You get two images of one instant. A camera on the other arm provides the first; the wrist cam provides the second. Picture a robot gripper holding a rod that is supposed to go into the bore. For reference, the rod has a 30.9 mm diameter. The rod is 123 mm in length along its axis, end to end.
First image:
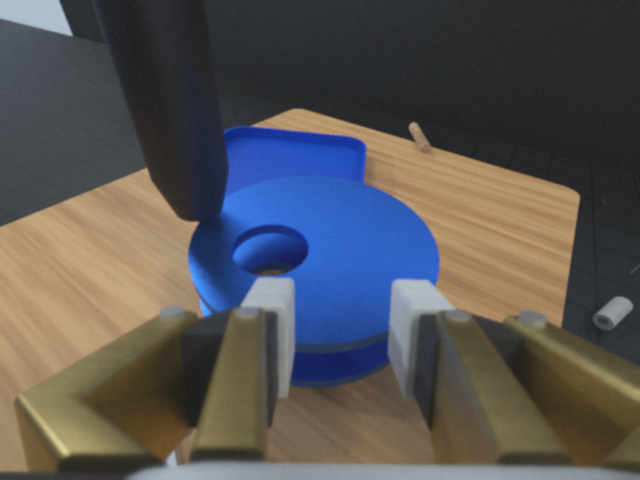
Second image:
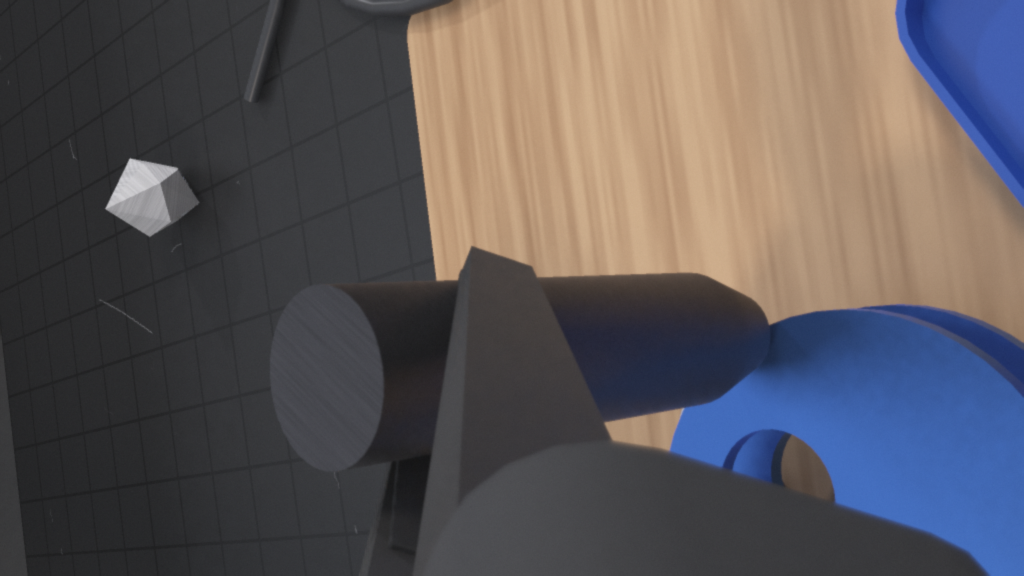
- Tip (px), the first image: [199, 208]
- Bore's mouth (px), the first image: [270, 247]
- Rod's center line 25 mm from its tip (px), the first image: [187, 157]
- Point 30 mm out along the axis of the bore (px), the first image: [265, 184]
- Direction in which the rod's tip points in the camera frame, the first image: [-0.05, 0.76, 0.65]
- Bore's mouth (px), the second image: [775, 494]
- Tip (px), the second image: [733, 334]
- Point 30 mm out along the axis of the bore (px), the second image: [704, 516]
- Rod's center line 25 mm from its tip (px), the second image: [673, 340]
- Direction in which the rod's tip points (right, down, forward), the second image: [0.69, -0.03, 0.72]
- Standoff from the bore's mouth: 4 mm
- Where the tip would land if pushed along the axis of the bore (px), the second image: [742, 333]
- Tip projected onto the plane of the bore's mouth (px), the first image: [201, 215]
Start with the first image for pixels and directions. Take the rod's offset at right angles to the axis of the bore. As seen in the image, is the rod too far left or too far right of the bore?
Too far left
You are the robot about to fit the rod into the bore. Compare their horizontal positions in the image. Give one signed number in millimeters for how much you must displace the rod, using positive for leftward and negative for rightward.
-26 mm
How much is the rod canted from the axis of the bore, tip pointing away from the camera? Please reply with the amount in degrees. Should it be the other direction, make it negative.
-0.3
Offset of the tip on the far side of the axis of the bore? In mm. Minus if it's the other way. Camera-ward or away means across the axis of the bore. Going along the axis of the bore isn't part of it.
30
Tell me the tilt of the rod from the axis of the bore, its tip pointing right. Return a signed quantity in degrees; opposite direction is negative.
-0.3
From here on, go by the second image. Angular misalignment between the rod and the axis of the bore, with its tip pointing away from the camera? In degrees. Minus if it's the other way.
0.5
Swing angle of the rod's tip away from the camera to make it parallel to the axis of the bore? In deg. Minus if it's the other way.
-0.5
